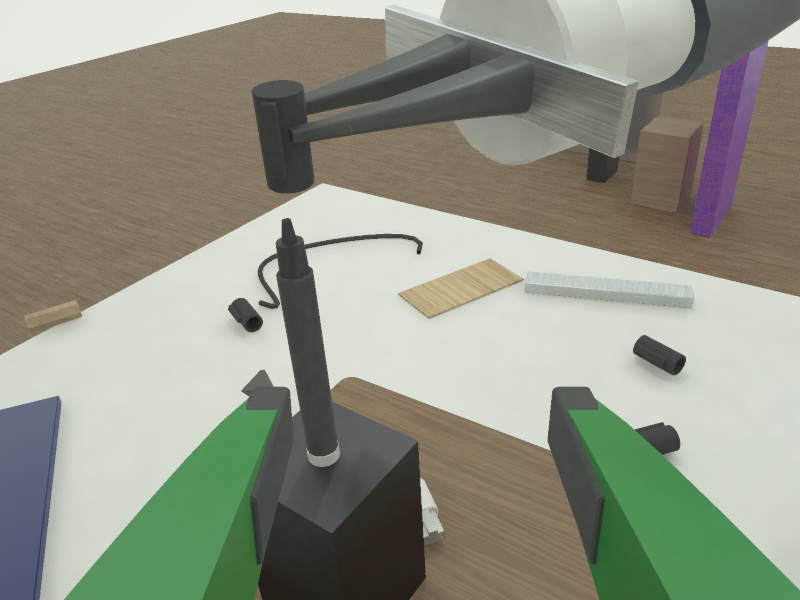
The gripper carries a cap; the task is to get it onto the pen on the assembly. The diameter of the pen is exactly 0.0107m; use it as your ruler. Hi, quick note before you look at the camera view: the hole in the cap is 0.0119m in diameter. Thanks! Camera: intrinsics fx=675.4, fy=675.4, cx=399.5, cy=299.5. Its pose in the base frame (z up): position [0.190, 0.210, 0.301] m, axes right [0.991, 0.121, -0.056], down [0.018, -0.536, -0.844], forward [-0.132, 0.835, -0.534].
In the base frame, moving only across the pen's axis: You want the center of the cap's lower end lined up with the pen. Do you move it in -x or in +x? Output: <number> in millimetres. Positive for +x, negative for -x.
-2.3
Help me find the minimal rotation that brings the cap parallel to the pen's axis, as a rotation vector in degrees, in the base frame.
[-4, -2, 0]
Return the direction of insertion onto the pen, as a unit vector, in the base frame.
[0.00, 0.00, -1.00]
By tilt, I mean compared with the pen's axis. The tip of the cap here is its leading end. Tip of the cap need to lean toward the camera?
Yes
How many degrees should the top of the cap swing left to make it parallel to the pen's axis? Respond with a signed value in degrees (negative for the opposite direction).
0.4
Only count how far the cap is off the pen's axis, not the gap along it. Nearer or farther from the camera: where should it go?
nearer
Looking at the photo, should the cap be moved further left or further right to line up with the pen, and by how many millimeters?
Further left, 3.5 mm
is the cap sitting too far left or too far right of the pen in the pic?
too far right
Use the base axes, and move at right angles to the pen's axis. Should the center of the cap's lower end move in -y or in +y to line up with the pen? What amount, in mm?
-y, 4.0 mm
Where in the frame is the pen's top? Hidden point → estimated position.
(286,220)
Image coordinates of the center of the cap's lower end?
(291,182)
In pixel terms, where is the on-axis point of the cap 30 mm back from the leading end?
(278,94)
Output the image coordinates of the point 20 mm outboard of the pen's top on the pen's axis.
(277,163)
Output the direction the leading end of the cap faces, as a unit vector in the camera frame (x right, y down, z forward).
[0.03, 0.80, 0.60]
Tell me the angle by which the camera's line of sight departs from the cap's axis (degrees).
63.6°
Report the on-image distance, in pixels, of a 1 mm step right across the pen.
3.0
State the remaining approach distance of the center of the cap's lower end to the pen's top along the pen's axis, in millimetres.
11.8 mm
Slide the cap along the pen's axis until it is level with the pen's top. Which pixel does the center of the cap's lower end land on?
(295,215)
